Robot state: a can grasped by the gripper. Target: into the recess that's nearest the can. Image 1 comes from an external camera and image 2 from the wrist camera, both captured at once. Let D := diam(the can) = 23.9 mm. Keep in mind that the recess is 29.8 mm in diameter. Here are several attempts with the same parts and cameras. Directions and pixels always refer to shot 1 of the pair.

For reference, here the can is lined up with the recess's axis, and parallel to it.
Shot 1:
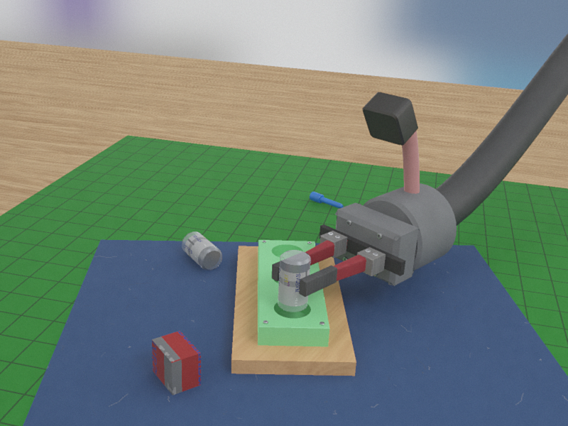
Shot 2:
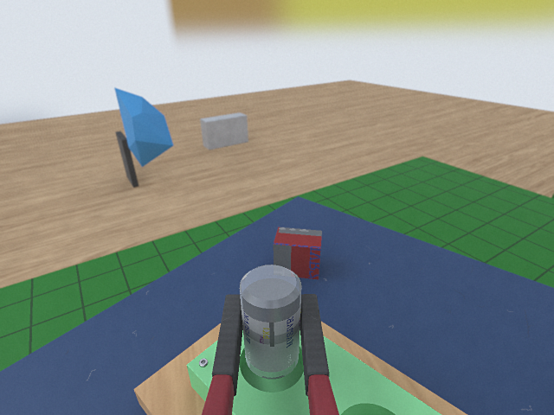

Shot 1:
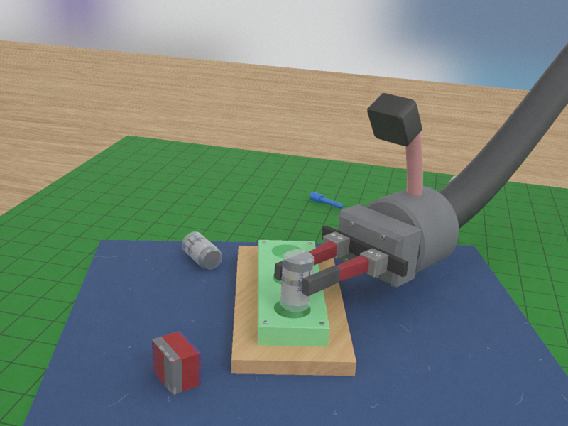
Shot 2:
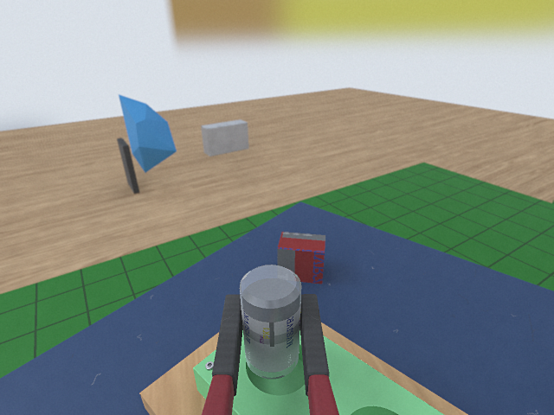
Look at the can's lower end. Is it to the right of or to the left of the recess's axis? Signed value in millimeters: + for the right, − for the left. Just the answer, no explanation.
1.8
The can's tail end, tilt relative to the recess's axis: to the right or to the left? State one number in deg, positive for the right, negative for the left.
1
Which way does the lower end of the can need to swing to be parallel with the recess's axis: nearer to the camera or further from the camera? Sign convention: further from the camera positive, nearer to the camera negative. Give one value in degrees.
1
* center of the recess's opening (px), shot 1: (292, 308)

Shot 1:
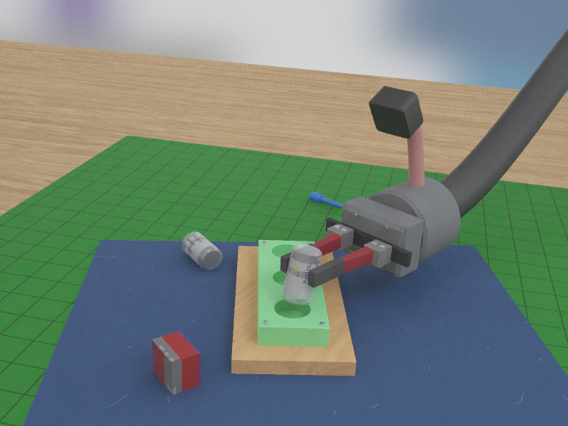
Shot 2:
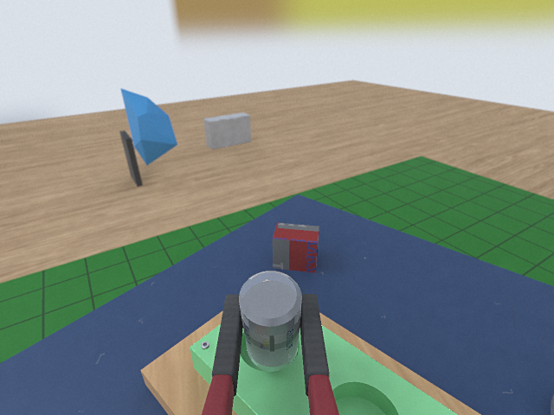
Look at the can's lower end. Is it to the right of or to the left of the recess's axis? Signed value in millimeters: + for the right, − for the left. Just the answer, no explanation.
2.0
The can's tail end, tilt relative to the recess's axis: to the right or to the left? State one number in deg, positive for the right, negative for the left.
10
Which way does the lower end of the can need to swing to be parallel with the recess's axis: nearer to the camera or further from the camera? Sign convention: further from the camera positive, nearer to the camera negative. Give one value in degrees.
10
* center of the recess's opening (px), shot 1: (292, 308)

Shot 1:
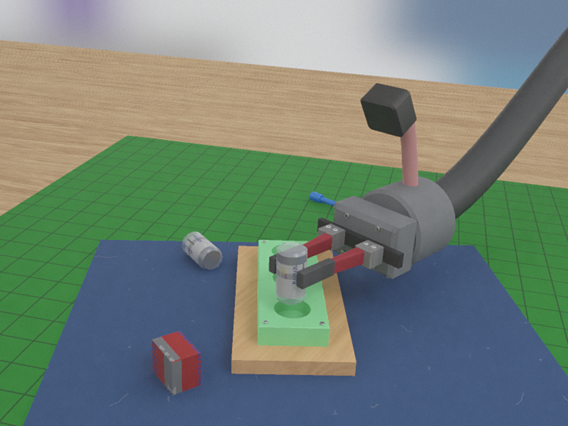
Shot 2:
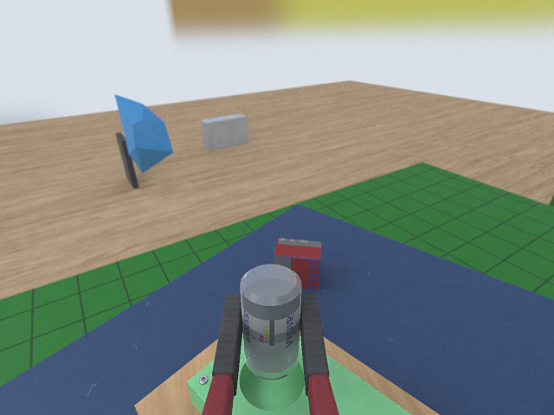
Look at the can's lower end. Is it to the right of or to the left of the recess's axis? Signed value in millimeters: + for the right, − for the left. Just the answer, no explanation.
-1.7
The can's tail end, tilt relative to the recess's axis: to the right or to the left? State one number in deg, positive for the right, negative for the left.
-2
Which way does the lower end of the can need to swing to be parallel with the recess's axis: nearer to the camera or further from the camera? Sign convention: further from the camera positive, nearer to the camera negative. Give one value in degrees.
-1
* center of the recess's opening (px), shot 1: (292, 308)
